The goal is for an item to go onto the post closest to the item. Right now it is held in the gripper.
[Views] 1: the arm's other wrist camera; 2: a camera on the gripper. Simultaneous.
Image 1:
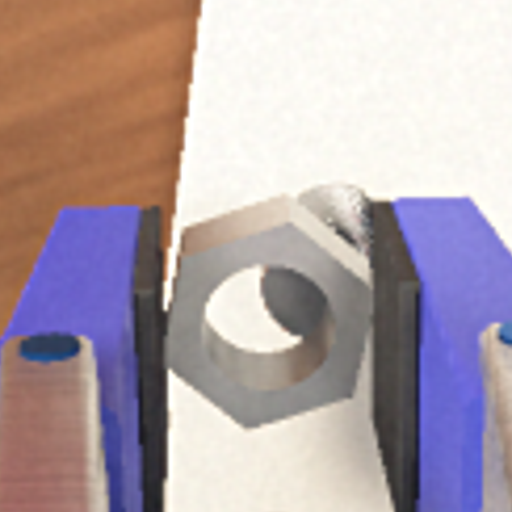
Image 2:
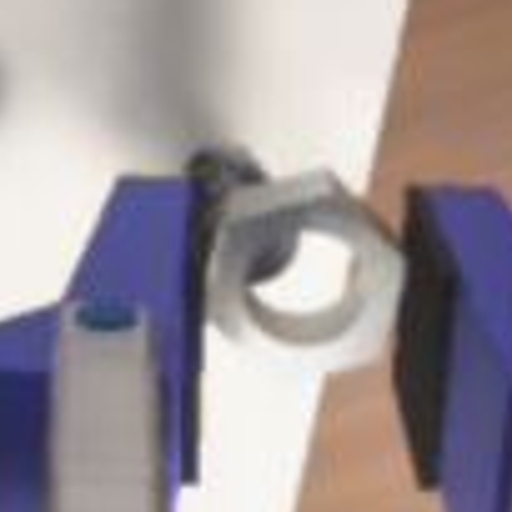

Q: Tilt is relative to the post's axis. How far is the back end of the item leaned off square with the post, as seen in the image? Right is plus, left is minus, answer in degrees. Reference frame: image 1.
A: 9.4°
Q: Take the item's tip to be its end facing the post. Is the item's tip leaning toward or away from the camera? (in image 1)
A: It's leaning away from the camera.
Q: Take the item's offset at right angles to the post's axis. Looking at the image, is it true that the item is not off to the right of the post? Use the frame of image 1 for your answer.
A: Yes
